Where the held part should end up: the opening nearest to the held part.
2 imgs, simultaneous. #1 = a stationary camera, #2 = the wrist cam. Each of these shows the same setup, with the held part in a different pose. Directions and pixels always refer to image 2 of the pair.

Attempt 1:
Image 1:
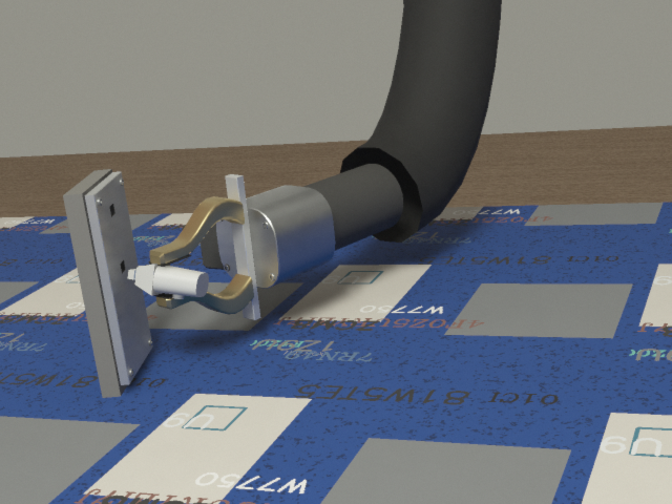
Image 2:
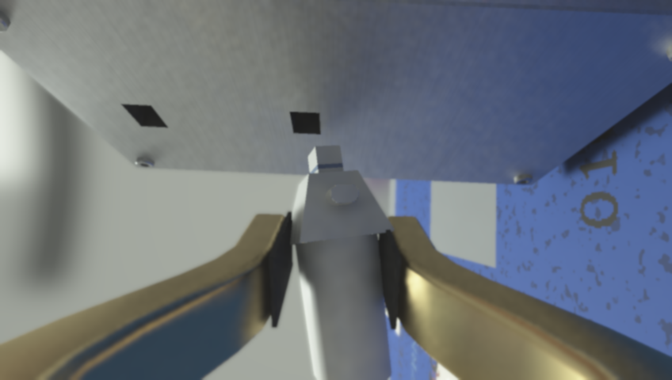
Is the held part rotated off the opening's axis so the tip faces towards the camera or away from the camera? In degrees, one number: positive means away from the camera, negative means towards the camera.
-12.7

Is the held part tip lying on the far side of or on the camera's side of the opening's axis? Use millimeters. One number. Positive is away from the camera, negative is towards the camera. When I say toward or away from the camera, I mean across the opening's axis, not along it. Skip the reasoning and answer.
2.5

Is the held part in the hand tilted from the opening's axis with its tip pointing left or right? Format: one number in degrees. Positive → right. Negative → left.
-10.8

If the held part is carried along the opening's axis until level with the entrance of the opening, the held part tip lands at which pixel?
[324, 131]

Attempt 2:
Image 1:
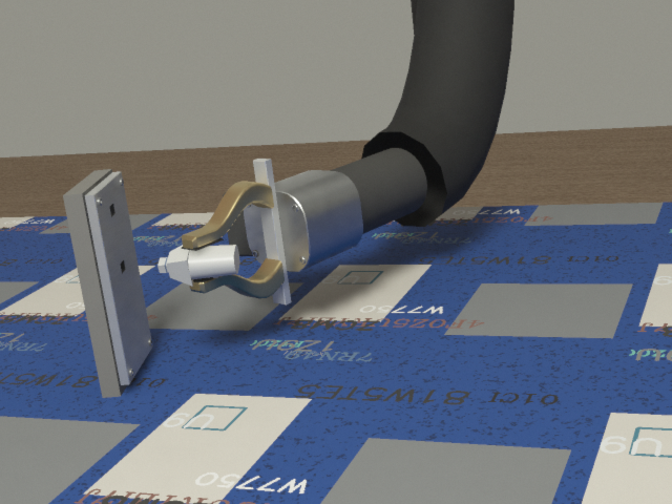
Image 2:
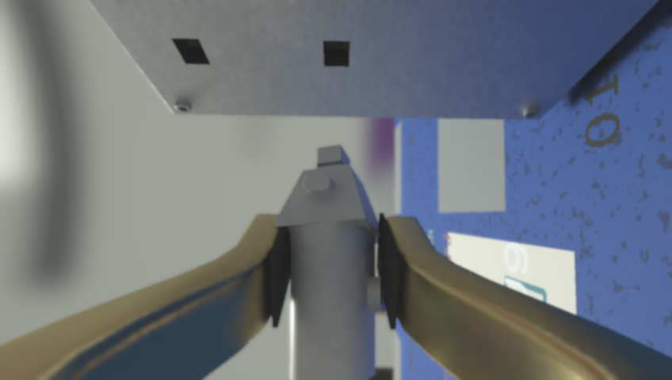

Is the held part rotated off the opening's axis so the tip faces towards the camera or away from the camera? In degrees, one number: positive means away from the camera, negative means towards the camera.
0.1

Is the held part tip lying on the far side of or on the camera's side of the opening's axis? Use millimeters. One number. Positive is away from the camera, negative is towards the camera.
5.7

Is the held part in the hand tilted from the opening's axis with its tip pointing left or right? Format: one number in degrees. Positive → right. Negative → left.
-0.9

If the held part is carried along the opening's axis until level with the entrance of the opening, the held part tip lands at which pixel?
[336, 70]

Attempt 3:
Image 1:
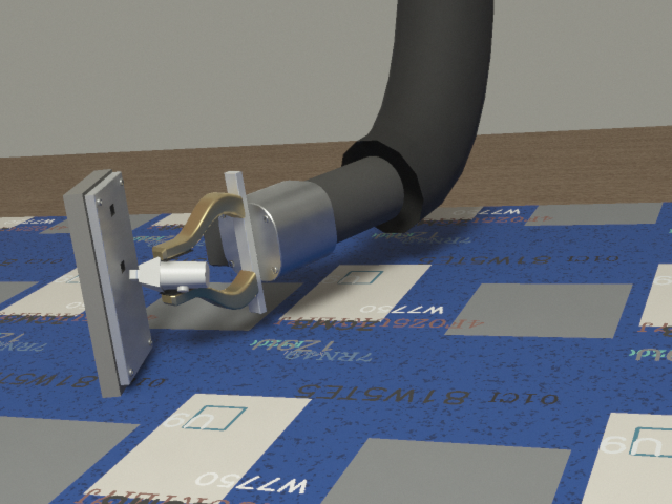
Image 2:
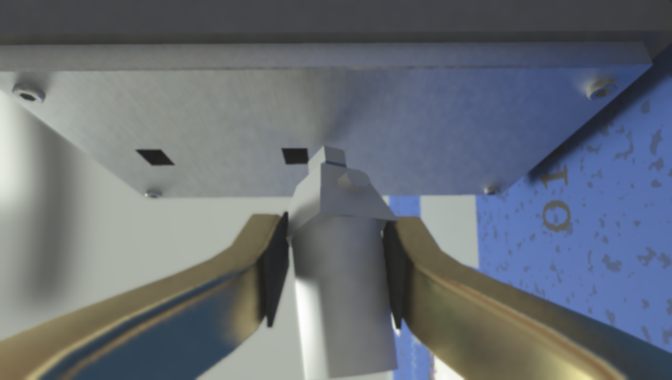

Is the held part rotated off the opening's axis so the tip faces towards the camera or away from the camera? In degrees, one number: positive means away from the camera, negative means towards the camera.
2.8

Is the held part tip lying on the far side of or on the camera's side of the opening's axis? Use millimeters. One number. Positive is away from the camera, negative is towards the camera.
-5.3

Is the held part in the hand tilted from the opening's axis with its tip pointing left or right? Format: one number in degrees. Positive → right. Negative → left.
-5.4

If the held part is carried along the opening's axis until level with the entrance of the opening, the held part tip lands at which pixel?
[325, 146]

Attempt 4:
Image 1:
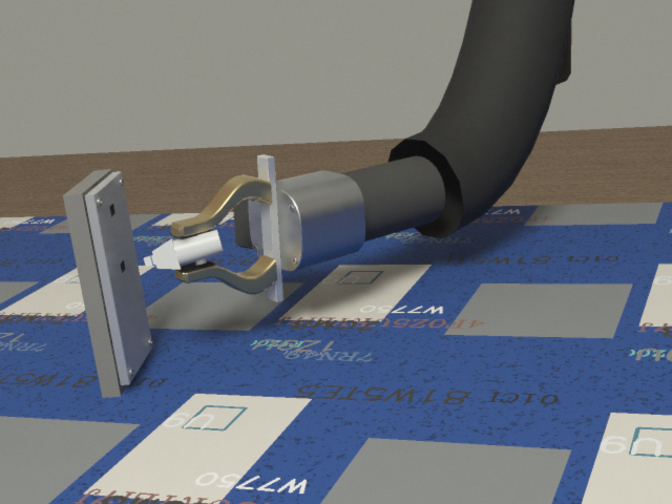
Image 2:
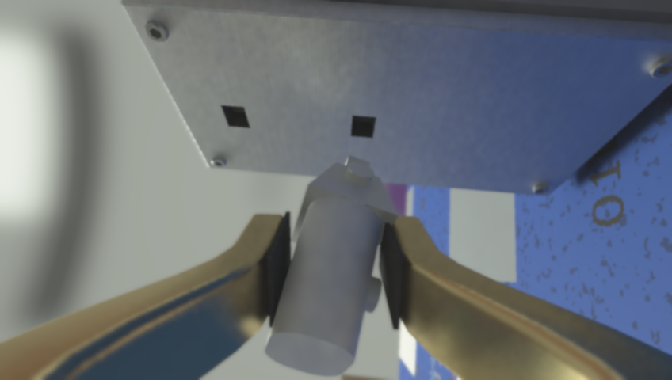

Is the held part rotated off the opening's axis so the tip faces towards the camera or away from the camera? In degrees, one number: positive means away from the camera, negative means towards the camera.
13.2

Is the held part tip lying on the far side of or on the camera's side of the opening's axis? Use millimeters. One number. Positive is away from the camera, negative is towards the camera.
-0.1

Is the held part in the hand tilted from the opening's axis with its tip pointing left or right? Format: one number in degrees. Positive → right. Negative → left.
6.6

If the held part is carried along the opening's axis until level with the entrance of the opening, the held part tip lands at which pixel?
[358, 126]

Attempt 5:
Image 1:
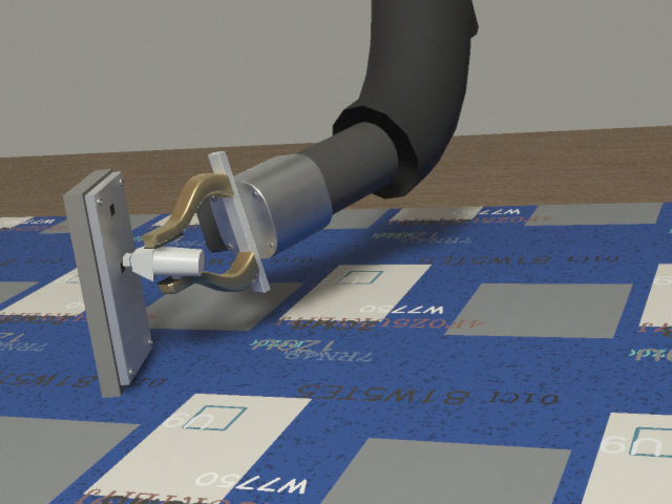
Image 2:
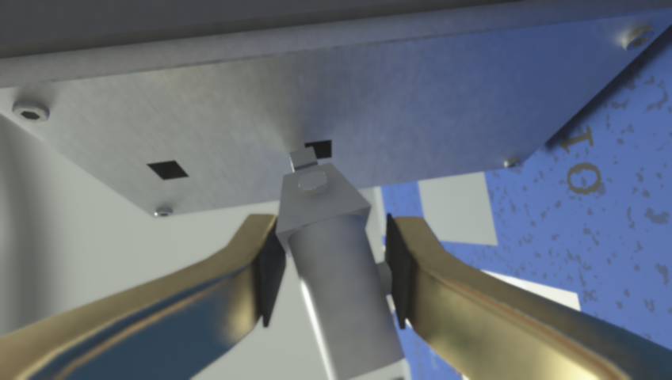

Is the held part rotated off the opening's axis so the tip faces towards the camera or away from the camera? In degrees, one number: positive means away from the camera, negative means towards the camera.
0.0

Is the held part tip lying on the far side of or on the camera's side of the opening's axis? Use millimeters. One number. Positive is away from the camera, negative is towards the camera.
-0.7

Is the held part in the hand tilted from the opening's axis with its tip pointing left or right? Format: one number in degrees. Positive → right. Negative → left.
-8.3

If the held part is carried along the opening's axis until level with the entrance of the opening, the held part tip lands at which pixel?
[301, 151]

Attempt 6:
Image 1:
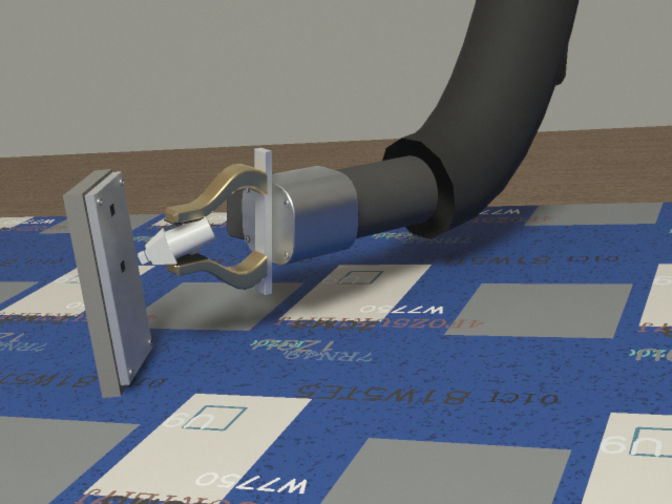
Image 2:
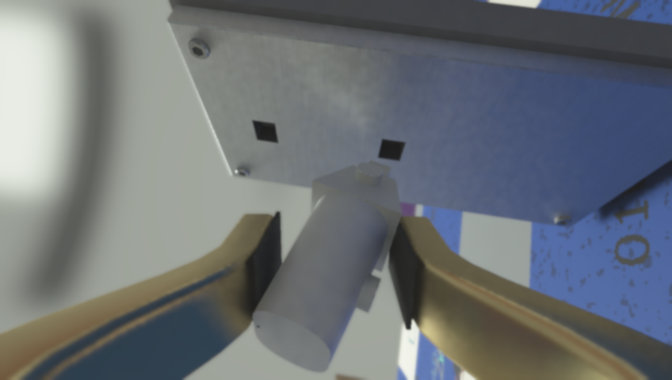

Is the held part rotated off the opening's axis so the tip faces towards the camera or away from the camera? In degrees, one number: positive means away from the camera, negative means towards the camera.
16.1

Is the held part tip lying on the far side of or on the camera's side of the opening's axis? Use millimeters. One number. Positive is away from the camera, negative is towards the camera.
-3.0

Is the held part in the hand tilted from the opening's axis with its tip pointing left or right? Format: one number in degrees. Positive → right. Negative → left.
13.6

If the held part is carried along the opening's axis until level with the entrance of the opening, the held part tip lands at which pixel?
[381, 142]
